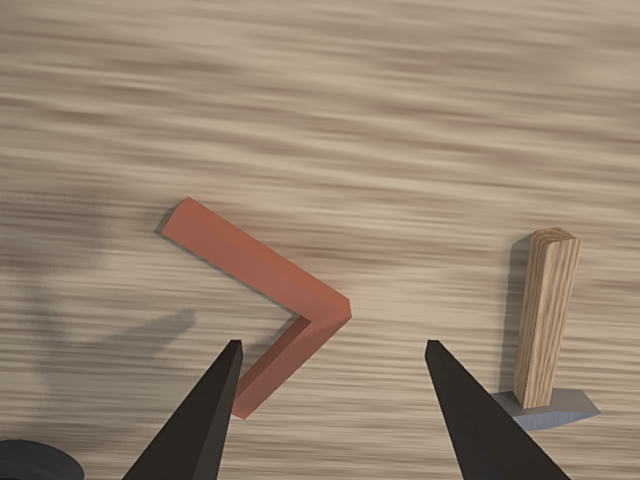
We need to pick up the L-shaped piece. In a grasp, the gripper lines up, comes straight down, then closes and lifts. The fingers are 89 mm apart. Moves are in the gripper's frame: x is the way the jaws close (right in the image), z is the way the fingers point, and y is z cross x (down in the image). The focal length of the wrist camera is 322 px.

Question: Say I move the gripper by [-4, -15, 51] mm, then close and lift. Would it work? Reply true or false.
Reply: false
